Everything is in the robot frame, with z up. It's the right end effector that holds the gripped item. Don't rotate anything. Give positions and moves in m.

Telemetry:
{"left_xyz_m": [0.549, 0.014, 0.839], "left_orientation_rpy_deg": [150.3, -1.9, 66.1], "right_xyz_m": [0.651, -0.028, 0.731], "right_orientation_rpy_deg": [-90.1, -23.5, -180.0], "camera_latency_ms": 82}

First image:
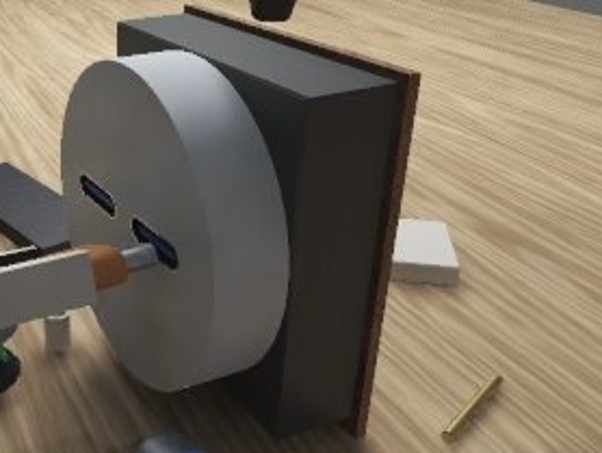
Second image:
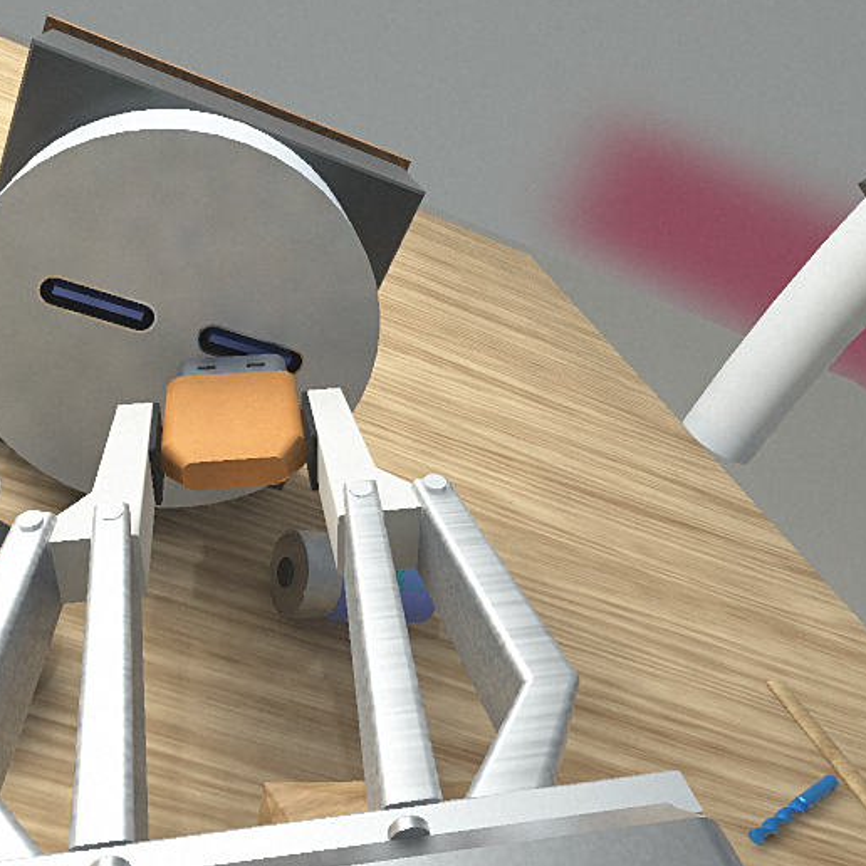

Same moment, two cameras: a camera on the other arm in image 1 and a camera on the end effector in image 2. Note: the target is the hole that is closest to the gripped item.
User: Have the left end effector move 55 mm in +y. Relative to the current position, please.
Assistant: [0.000, 0.055, 0.000]
